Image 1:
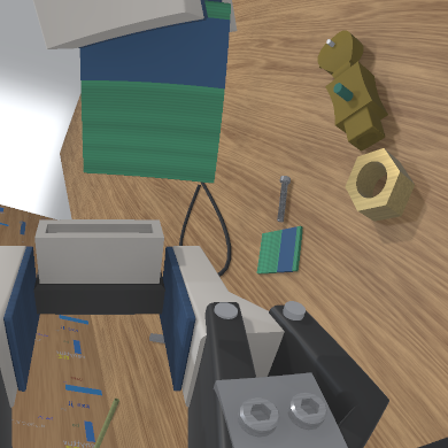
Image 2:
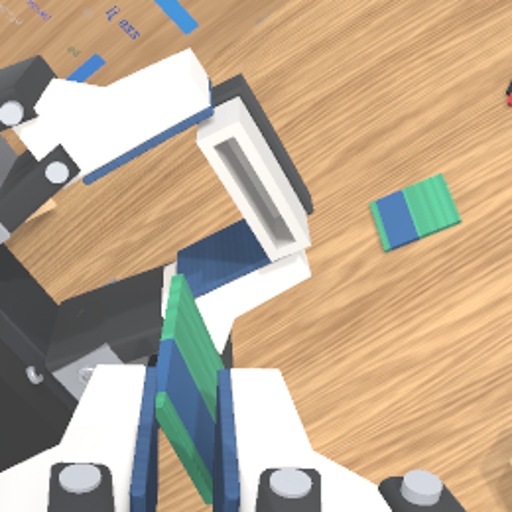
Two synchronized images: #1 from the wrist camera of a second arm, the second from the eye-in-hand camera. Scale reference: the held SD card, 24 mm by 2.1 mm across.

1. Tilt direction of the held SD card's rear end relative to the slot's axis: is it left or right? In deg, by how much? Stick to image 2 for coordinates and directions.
1 degree left

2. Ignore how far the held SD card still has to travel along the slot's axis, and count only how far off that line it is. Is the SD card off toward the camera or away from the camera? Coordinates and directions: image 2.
away from the camera

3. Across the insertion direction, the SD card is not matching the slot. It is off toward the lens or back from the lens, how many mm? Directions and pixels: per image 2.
Back from the lens, 16.1 mm.

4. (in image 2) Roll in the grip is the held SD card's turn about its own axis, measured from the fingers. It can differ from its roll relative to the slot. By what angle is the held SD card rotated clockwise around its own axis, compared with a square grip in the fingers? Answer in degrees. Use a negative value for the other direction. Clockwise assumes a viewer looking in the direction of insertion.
-21

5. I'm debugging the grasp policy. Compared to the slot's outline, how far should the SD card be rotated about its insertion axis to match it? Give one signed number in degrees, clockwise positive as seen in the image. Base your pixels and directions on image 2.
-11°

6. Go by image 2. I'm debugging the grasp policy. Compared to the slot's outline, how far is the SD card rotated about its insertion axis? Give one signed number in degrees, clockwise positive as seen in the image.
11°

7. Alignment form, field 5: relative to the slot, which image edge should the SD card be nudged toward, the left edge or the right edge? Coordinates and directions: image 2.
Right edge

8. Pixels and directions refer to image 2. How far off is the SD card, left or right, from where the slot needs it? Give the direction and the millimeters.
10.1 mm left

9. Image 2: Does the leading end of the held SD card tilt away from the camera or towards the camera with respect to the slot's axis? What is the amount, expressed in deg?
0 degrees
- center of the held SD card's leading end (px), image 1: [148, 175]
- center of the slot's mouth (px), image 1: [99, 228]
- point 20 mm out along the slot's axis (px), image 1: [99, 150]
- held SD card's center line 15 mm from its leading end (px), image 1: [152, 95]
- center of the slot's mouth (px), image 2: [256, 195]
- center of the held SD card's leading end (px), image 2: [200, 325]
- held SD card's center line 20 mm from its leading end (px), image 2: [192, 403]
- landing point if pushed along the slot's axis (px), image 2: [204, 262]
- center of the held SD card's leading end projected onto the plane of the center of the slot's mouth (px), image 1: [142, 267]

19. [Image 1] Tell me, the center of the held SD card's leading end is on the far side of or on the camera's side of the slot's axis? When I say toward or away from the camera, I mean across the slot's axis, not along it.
camera's side

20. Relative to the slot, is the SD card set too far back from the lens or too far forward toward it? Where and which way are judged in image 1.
Too far forward toward the lens, 16.2 mm.
